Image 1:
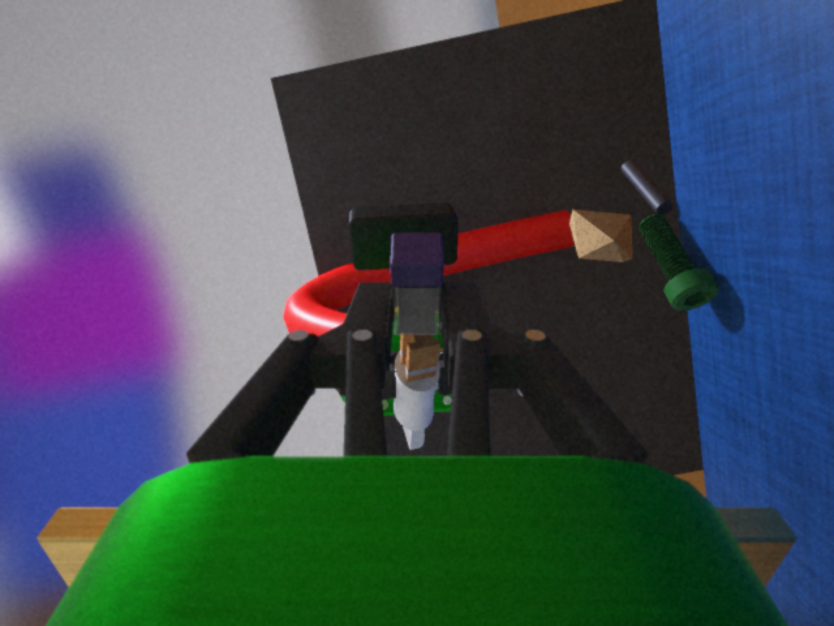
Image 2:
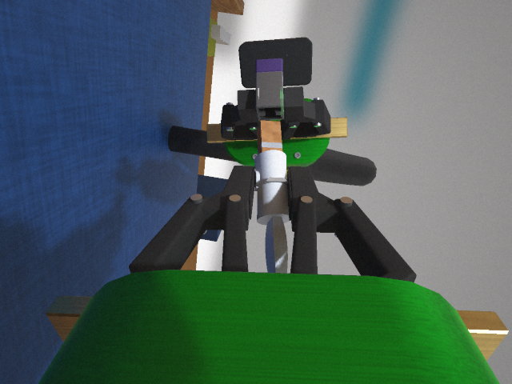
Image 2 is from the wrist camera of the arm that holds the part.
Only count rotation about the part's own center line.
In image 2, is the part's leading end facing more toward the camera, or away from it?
away

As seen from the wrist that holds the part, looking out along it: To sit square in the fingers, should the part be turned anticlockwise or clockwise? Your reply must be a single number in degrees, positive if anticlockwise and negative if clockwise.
+13
